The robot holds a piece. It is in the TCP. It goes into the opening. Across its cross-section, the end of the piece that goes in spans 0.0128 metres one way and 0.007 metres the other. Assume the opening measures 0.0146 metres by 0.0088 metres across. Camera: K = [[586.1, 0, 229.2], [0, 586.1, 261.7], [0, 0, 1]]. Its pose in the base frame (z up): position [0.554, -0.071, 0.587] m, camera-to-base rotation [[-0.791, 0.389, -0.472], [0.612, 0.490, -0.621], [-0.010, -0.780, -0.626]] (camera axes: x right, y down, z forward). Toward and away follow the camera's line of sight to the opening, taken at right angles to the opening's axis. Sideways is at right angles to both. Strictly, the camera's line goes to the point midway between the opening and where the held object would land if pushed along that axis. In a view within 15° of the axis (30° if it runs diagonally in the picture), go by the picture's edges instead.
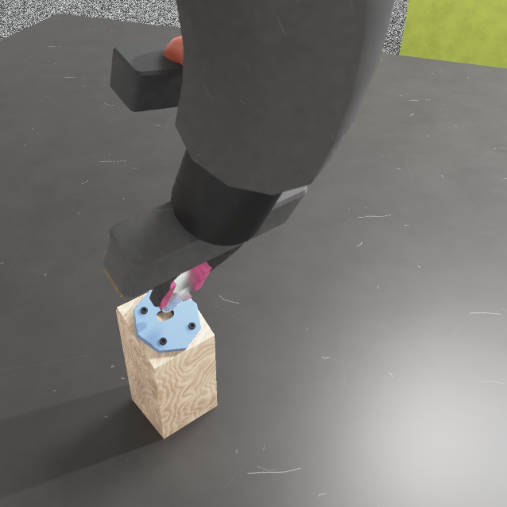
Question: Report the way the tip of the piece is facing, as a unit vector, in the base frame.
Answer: [0.00, -0.47, -0.88]
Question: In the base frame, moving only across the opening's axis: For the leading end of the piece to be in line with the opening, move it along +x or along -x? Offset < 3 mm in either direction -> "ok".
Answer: ok
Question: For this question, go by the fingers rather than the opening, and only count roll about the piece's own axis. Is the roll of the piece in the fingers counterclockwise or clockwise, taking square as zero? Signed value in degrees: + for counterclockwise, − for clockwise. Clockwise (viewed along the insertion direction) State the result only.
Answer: 6
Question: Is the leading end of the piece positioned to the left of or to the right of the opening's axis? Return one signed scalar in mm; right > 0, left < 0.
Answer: -0.2
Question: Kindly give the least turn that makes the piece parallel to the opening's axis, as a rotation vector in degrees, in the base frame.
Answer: [0, 0, 0]
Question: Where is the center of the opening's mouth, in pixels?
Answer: x=165, y=314
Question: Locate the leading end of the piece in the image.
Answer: x=168, y=308
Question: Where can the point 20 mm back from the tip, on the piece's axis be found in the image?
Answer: x=173, y=297
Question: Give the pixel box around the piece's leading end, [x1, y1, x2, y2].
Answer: [162, 303, 174, 313]
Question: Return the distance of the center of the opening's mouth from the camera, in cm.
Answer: 45.3 cm
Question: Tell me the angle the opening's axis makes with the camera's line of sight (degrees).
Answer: 25
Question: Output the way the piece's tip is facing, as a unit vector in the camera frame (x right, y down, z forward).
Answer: [-0.28, 0.45, 0.85]
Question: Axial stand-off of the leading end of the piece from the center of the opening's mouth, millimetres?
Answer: 12.8 mm
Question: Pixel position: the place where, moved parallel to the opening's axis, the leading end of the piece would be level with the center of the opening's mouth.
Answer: x=165, y=314
